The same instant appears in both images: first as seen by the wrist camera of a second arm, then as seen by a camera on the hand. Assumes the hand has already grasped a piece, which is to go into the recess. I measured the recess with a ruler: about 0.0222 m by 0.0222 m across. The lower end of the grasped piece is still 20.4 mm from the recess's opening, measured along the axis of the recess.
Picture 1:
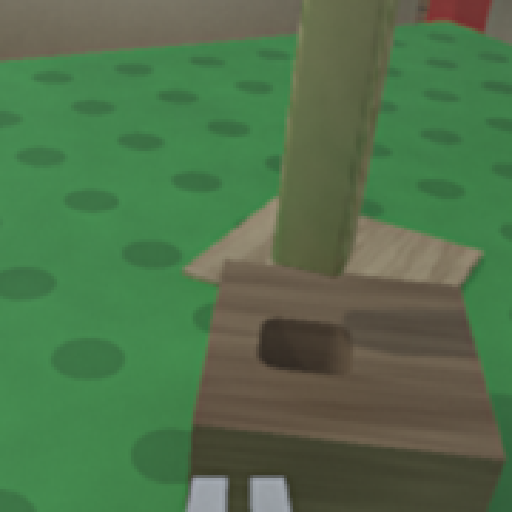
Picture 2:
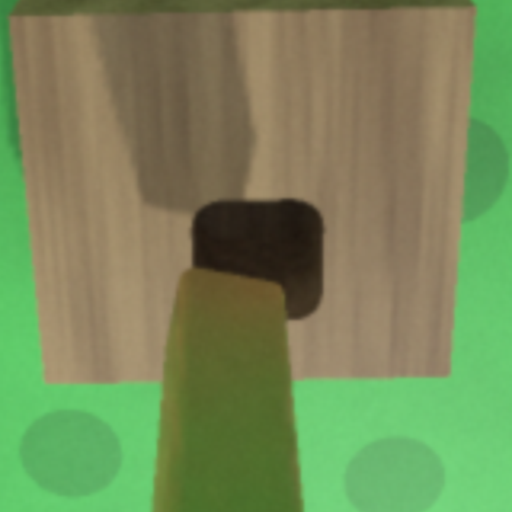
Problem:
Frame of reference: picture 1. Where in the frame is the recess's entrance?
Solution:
(305, 345)
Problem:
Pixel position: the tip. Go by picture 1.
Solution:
(312, 255)
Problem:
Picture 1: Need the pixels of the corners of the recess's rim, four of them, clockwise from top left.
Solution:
(261, 315), (350, 325), (353, 377), (255, 366)
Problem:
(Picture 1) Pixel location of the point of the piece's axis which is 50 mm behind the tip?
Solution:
(349, 19)
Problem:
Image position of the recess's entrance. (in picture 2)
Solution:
(257, 261)
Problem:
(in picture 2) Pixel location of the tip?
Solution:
(223, 321)
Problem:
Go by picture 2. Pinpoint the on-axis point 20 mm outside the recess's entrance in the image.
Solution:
(260, 312)
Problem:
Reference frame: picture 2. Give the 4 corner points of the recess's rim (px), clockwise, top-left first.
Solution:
(189, 200), (324, 198), (322, 320), (194, 322)
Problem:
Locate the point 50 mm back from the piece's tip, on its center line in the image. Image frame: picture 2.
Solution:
(223, 496)
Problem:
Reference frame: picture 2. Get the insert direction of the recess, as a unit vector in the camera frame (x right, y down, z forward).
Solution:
[0.00, -0.49, 0.87]
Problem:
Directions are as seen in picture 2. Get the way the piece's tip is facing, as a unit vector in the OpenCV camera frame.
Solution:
[0.00, -0.49, 0.87]
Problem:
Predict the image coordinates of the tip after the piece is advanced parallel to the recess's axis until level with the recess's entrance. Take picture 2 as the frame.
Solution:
(224, 268)
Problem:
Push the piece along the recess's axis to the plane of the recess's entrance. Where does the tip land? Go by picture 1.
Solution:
(300, 331)
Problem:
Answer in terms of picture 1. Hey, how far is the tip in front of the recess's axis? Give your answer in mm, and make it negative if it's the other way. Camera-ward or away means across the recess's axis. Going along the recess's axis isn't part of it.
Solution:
-6
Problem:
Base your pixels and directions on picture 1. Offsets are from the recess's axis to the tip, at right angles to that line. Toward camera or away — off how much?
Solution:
6 mm away from the camera.
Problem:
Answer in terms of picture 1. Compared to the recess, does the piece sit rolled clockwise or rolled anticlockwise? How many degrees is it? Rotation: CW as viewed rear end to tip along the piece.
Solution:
Clockwise, 13°
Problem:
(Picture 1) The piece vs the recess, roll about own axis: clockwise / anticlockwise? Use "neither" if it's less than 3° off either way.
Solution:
Clockwise
